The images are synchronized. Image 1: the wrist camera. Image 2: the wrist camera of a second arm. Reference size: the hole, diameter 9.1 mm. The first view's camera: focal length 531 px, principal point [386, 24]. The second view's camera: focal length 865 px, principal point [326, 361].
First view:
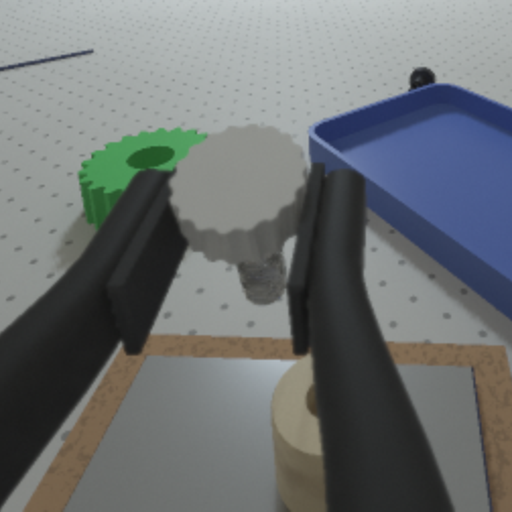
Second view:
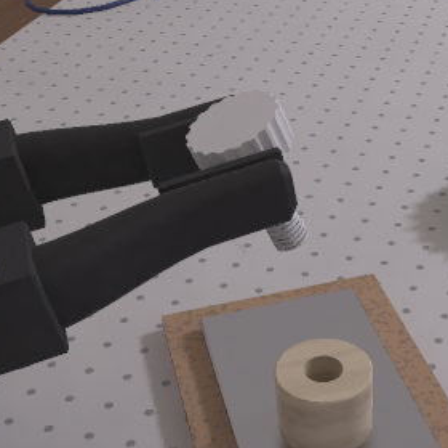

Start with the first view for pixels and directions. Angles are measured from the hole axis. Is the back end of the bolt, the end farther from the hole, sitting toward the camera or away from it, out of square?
Toward the camera

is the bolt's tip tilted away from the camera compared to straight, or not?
yes

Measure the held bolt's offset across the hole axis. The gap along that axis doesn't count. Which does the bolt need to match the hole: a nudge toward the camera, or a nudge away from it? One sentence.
It needs a nudge away from the camera.

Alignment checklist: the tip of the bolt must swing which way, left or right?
left

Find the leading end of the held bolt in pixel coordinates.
[266, 284]

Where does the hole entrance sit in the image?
[328, 397]

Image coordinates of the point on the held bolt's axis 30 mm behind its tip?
[239, 174]

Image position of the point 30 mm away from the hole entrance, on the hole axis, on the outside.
[323, 270]

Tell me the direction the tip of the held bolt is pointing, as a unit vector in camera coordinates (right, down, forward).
[-0.01, 0.81, 0.58]

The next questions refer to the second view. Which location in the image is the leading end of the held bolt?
[291, 238]

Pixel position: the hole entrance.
[323, 368]

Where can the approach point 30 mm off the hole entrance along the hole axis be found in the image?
[319, 258]

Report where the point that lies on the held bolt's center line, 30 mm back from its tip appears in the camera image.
[232, 122]

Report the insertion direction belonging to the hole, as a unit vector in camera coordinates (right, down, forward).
[0.03, 0.75, 0.66]

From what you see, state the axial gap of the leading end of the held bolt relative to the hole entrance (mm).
29 mm

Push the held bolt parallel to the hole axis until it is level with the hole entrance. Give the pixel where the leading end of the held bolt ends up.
[298, 345]

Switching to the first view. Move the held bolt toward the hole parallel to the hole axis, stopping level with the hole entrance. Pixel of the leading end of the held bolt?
[275, 411]

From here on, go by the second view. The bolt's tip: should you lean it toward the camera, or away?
toward

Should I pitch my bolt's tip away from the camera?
No.
